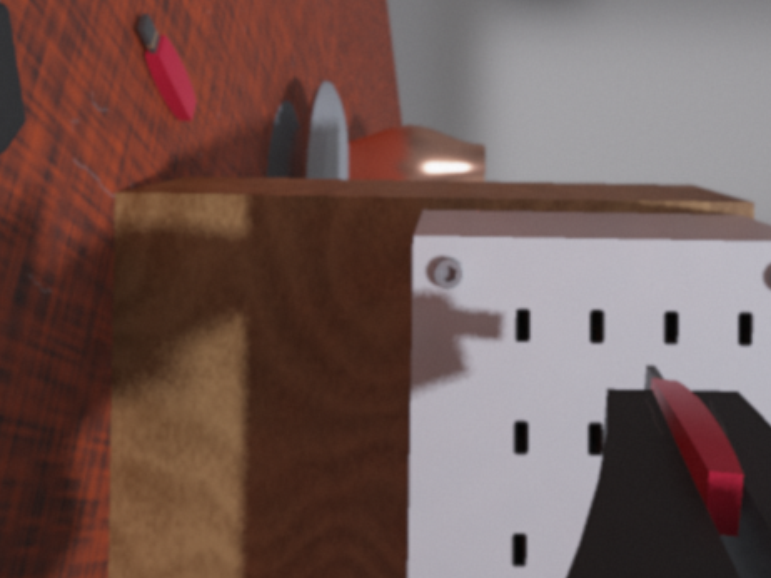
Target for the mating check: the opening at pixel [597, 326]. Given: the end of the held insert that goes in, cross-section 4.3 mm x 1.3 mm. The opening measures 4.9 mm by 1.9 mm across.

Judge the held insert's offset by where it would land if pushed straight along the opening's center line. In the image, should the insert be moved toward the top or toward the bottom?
Top
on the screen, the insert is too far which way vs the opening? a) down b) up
a
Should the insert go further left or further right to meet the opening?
left
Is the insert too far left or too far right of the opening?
right
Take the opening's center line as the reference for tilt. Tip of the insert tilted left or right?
Right
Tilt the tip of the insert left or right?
Left
